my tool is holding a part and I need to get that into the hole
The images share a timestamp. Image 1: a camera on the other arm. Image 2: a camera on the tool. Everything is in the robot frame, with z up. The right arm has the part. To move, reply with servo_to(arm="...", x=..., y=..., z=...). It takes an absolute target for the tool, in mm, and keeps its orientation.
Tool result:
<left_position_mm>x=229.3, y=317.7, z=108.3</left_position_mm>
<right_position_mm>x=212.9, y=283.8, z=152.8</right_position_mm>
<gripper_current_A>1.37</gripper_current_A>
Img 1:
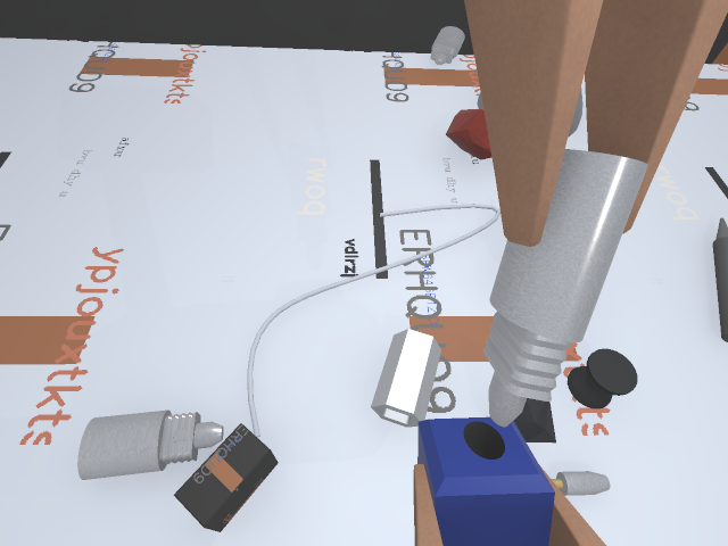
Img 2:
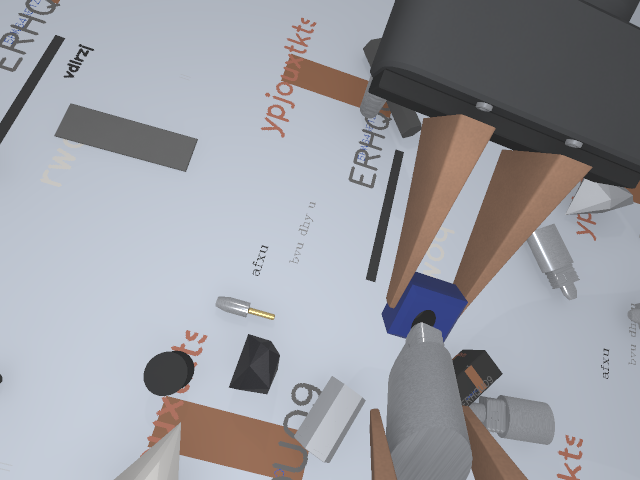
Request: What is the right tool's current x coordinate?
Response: 212.9
